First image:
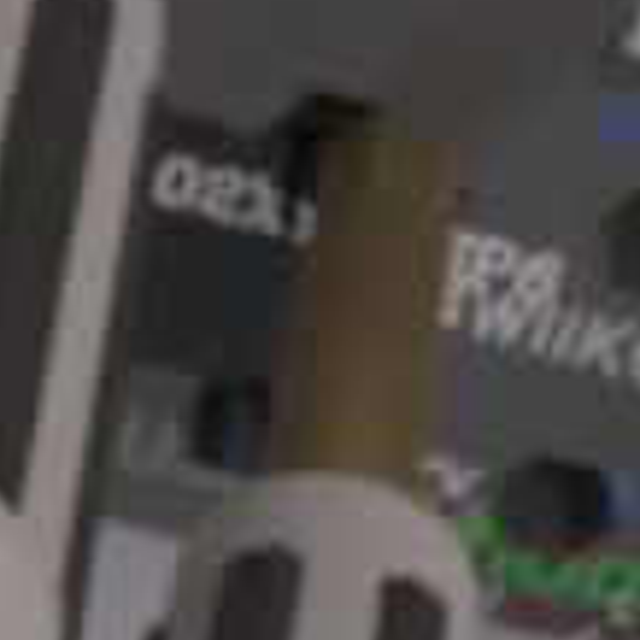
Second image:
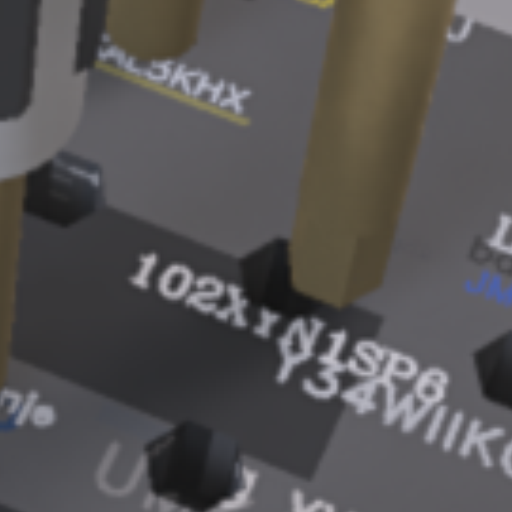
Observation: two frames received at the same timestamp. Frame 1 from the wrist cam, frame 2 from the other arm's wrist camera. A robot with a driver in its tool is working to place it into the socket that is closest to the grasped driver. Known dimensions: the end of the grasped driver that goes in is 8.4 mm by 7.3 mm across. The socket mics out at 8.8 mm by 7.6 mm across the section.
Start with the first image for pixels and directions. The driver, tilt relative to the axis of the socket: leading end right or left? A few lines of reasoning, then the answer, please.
Leading end at [391, 168]
30 mm back along its center line: [347, 447]
If it were straight, that would be at [373, 454]
The difference has a component of 26.9 px left
At about 19.12 px/mm, that's 26.9 / 19.12 = 1.4 mm
Its back end leans asin(1.4 / 30) = 3° that way, so its leading end points right
=> right
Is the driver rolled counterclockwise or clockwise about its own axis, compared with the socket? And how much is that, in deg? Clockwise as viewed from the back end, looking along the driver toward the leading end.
clockwise, 3°
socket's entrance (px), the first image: [330, 152]
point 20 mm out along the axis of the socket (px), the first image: [315, 332]
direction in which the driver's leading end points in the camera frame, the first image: [0.18, -0.65, 0.74]
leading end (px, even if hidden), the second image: [334, 270]
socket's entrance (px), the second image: [286, 278]
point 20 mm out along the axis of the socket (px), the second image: [329, 126]
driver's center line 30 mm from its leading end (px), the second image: [391, 19]
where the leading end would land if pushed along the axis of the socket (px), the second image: [329, 284]
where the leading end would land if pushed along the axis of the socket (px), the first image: [392, 152]
